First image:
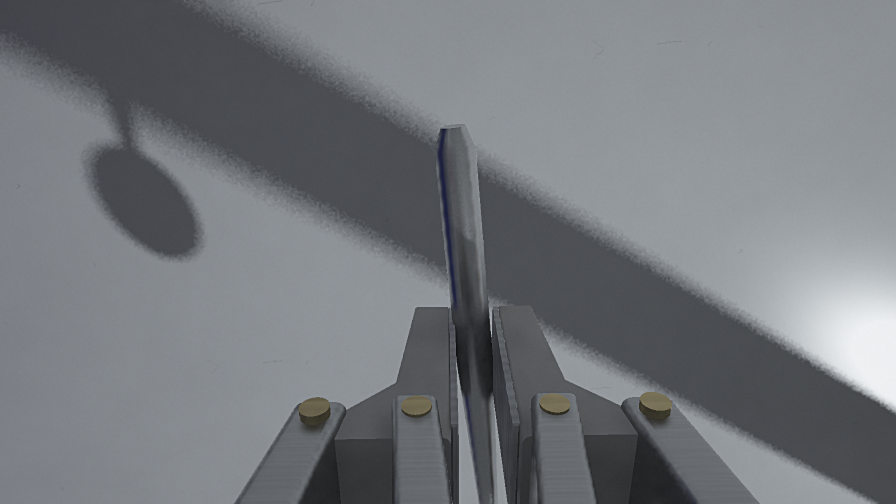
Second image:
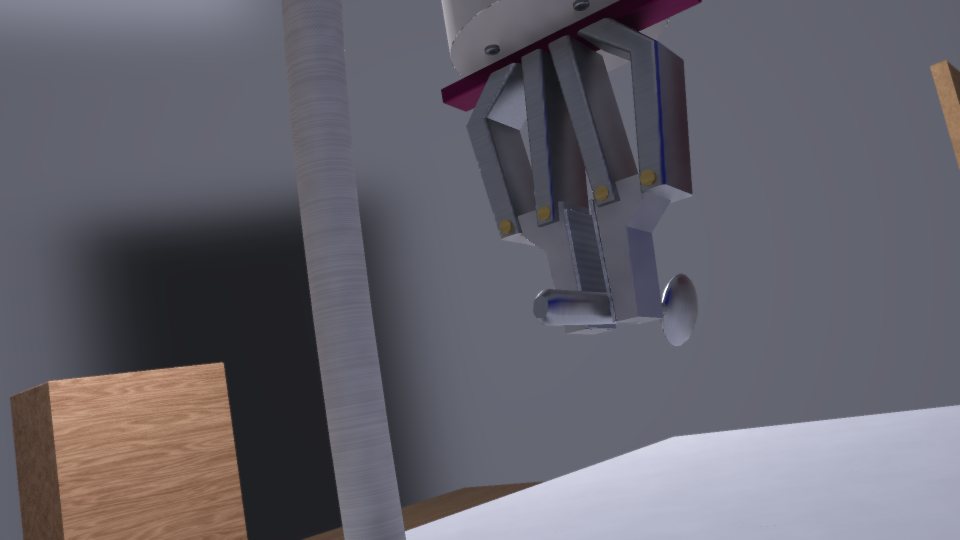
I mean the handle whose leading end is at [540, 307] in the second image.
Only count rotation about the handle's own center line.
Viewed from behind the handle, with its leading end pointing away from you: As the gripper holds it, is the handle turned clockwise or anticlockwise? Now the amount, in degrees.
17° anticlockwise
